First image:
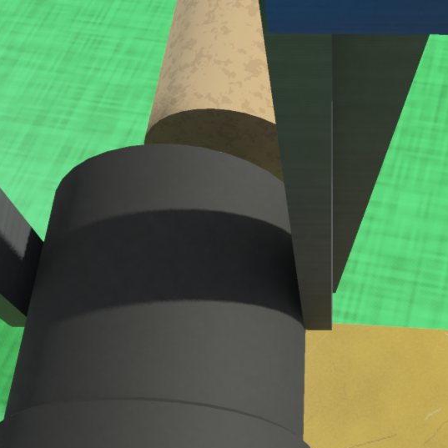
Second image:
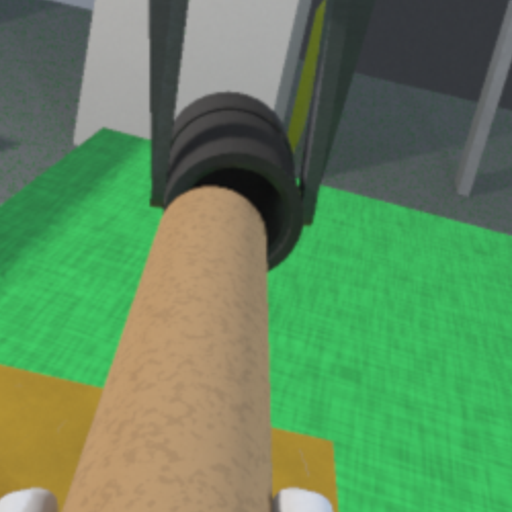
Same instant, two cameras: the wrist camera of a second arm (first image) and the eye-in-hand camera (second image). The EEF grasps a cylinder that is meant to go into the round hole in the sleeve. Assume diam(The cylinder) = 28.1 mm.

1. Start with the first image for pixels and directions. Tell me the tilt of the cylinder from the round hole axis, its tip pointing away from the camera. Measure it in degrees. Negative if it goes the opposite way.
+5
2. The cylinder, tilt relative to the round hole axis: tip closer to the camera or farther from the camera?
Farther
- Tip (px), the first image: (229, 161)
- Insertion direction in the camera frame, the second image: [0.00, -0.29, 0.96]
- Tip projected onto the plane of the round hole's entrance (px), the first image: (223, 224)
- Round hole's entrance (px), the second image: (233, 218)
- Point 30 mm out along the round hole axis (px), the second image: (238, 271)
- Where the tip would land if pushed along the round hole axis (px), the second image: (211, 218)
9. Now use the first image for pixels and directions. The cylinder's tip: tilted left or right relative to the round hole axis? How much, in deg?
Left, 4°
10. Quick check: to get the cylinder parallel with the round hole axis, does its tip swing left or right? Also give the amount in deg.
Right, 4°
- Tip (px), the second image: (211, 239)
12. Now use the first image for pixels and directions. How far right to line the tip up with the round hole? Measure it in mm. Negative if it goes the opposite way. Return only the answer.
-6.2
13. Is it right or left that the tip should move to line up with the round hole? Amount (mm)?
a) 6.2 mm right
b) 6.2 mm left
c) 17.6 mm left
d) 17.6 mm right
b
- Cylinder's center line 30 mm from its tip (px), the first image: (251, 26)
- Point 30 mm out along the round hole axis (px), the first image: (200, 80)
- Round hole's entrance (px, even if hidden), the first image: (184, 221)
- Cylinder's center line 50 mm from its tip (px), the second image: (197, 333)
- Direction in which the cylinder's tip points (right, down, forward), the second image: [0.07, -0.21, 0.97]
